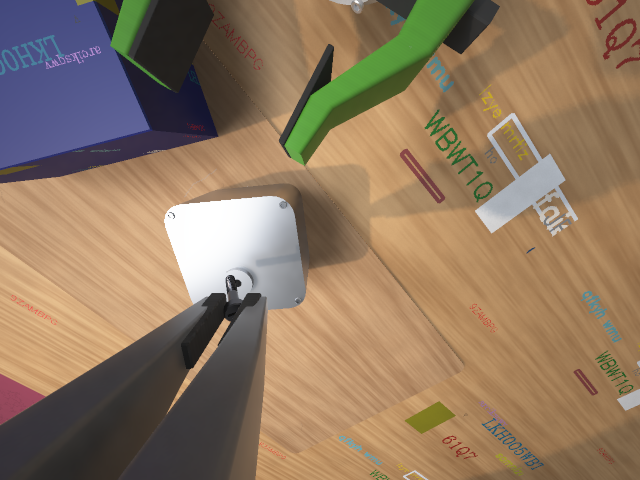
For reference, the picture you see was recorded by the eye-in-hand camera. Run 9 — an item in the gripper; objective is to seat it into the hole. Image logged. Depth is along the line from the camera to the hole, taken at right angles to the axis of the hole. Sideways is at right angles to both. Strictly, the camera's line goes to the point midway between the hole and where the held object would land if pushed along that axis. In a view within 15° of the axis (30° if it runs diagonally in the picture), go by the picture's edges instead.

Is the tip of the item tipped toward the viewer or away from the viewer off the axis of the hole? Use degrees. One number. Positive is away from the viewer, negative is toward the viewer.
16
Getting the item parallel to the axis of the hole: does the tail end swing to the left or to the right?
left
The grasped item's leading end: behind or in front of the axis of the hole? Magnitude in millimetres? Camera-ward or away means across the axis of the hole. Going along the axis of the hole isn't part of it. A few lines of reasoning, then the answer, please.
Tip at (230, 278), hole at (237, 283)
Gap along the axis ≈ 9.5 mm
Pushed straight in, it lands at (236, 270)
Its miss has a component of 10.9 px toward the viewer
Scale that way ≈ 1.43 px/mm
Offset = 10.9 / 1.43 = 7.6 mm
Answer: in front, 7.6 mm
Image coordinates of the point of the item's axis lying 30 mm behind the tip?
(235, 310)
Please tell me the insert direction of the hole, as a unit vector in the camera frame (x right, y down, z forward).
[0.00, -0.35, 0.94]
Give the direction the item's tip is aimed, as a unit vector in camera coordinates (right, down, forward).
[-0.42, -0.30, 0.86]
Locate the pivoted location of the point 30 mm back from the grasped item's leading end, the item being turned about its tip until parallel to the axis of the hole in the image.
(203, 316)
